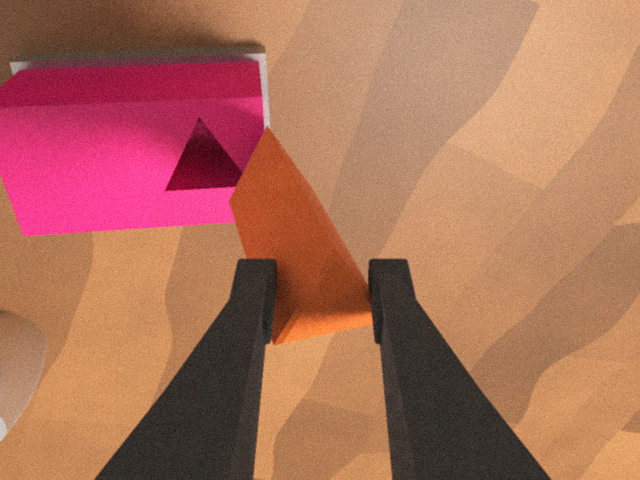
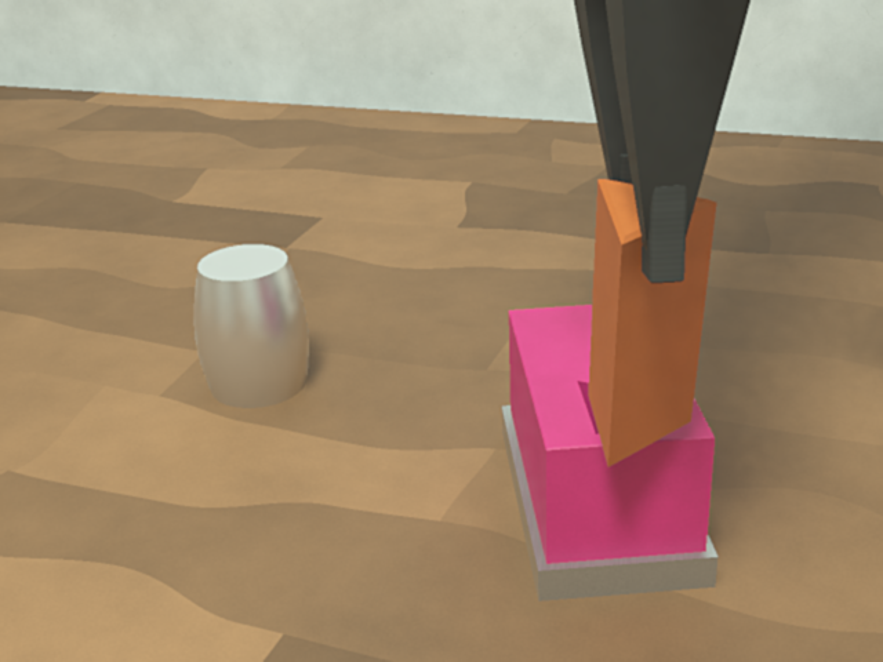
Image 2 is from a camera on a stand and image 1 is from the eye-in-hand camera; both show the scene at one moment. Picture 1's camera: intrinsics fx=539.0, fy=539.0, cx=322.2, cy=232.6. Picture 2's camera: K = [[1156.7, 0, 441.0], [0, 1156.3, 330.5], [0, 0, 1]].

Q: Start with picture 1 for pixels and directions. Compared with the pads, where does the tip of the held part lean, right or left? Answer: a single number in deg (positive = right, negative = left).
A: -17
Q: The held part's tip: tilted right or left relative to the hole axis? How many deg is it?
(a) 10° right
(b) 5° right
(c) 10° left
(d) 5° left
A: c
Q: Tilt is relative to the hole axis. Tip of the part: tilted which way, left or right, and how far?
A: 10° to the left
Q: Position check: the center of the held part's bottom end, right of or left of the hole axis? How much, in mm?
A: right, 22.7 mm
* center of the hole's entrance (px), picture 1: (205, 166)
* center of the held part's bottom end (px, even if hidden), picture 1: (269, 171)
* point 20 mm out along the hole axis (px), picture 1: (202, 193)
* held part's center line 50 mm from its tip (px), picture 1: (306, 249)
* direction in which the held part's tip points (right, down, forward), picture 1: [-0.29, -0.54, 0.79]
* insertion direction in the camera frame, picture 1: [-0.13, -0.55, 0.82]
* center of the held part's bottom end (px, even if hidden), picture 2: (628, 429)
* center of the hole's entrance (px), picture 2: (616, 404)
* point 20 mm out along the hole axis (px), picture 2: (617, 347)
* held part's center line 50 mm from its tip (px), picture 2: (639, 289)
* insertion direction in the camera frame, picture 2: [0.04, 0.89, 0.46]
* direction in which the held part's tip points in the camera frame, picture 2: [0.04, 0.80, 0.60]
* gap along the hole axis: 5.0 mm
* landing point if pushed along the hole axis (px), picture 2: (628, 444)
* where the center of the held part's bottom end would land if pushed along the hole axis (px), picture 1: (268, 165)
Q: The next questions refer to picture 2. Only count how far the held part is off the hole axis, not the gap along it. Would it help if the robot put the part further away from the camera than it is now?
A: Yes
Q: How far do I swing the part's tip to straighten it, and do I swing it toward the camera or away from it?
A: 10°, toward the camera
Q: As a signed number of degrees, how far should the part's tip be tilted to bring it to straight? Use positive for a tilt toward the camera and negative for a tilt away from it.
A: +10°
